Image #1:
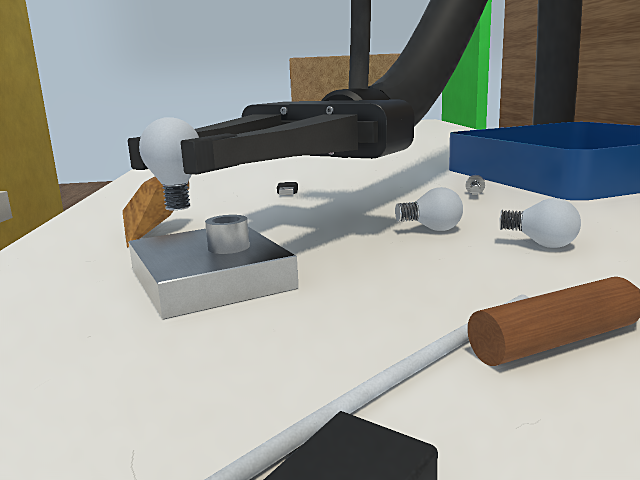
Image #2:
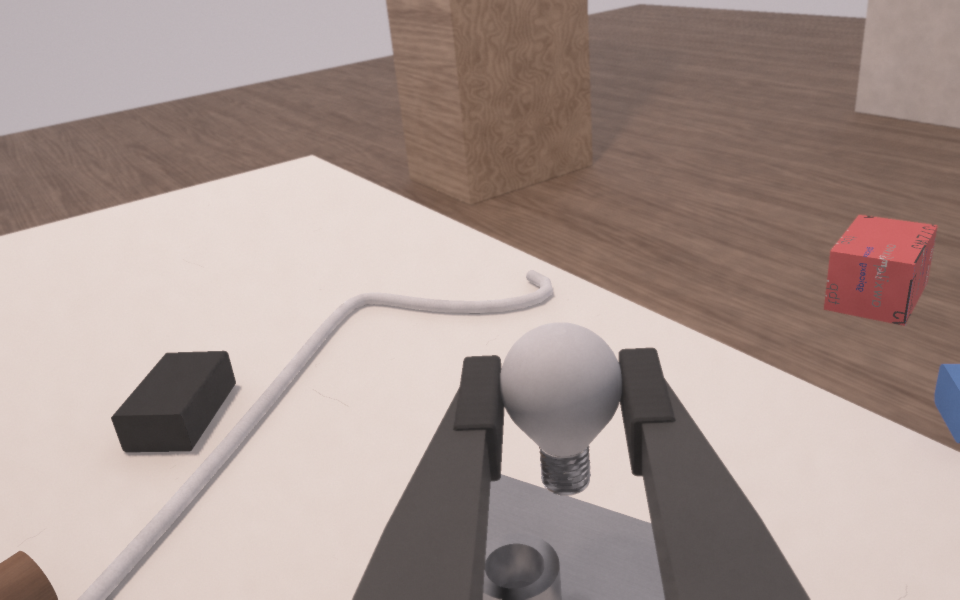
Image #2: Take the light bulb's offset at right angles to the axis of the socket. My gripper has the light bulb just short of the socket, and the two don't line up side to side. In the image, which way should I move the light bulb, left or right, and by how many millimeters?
Left, 13.4 mm

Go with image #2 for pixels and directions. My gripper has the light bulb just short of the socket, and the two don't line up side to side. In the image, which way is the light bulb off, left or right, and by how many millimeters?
Right, 13.4 mm

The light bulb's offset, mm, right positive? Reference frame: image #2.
13.4 mm

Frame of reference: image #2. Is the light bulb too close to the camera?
No.

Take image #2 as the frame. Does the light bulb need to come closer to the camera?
Yes.
